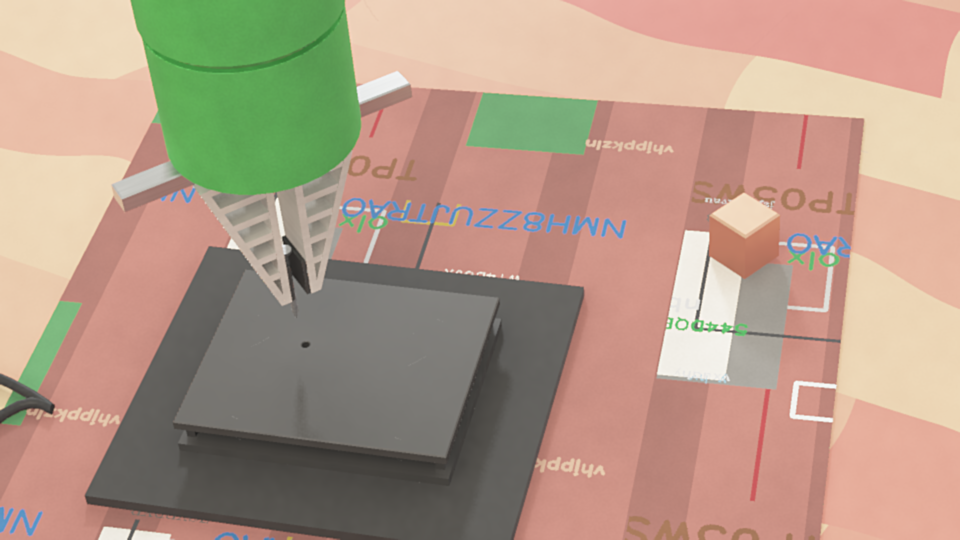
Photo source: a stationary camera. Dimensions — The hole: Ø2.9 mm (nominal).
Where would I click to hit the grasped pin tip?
[296, 317]

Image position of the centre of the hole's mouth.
[305, 344]

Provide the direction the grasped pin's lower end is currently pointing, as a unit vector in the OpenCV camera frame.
[0.07, 0.74, 0.67]

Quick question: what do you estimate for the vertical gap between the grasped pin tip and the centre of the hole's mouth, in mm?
9.3 mm

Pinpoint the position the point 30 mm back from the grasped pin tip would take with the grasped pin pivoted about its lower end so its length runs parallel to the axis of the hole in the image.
[284, 249]

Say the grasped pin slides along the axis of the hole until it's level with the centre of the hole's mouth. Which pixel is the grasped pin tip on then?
[300, 337]

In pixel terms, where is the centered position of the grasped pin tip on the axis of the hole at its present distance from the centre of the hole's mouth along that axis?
[301, 324]

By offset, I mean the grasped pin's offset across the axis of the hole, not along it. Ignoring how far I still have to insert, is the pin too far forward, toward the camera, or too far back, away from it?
It's too far back.

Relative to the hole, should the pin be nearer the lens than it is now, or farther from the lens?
Nearer

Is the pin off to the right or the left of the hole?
It's off to the left.

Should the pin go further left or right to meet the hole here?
right
